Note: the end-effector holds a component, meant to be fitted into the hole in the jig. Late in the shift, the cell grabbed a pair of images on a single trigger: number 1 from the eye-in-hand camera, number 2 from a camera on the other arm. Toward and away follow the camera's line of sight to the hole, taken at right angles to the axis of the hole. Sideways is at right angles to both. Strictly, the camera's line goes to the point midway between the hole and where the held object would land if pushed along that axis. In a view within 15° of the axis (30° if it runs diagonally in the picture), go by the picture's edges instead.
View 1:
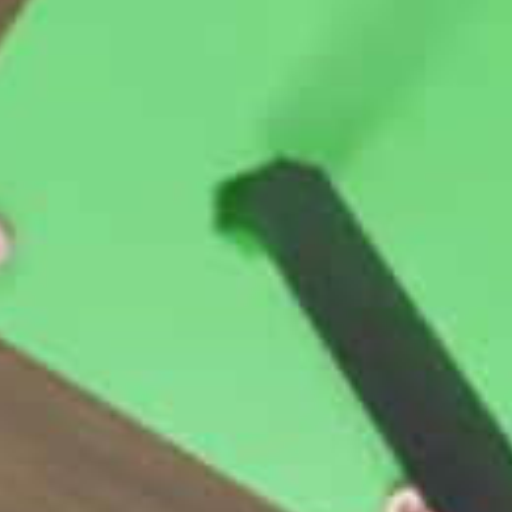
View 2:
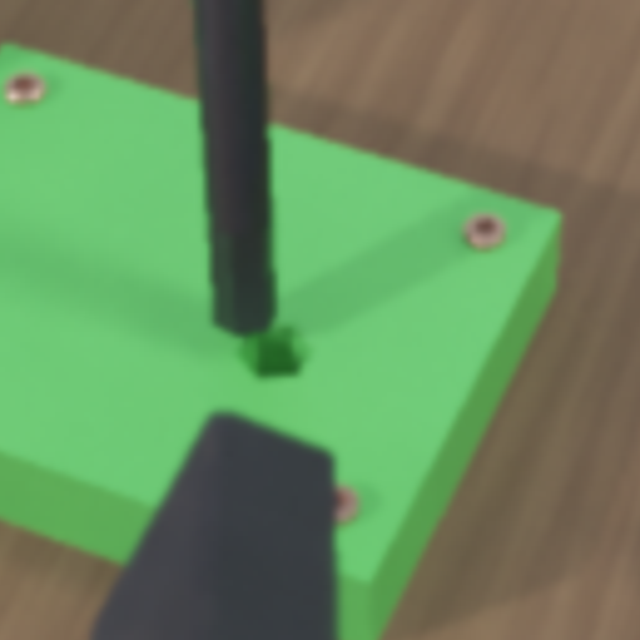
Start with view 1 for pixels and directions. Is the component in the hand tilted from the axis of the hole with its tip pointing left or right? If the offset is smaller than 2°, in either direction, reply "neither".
left

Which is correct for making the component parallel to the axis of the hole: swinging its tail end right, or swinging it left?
left

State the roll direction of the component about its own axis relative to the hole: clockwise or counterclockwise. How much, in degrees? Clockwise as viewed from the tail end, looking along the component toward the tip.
10° counterclockwise

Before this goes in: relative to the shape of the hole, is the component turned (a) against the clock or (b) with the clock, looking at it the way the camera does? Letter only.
a

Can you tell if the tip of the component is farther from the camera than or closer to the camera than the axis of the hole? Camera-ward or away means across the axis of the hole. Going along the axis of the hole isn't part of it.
closer

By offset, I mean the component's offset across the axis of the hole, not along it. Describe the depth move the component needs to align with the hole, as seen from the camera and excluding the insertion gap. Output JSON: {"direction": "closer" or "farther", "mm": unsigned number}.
{"direction": "farther", "mm": 2.7}

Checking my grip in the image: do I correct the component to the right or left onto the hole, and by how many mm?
Left, 1.2 mm

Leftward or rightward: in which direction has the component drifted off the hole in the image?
Rightward

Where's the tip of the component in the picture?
(283, 194)

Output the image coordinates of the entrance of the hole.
(258, 214)

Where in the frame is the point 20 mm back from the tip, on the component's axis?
(375, 333)

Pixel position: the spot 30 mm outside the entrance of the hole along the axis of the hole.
(195, 415)

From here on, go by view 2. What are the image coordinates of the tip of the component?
(245, 323)

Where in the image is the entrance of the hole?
(275, 350)

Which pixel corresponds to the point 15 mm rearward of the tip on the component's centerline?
(237, 167)

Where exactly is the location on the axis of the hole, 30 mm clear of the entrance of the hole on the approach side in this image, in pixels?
(258, 104)

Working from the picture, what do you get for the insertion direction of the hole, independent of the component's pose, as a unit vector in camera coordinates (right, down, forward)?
[-0.02, 0.66, 0.75]

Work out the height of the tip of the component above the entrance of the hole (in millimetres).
2.0

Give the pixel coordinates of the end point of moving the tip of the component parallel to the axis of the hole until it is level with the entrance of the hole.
(246, 338)

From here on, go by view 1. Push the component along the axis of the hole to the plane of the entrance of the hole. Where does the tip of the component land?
(286, 182)
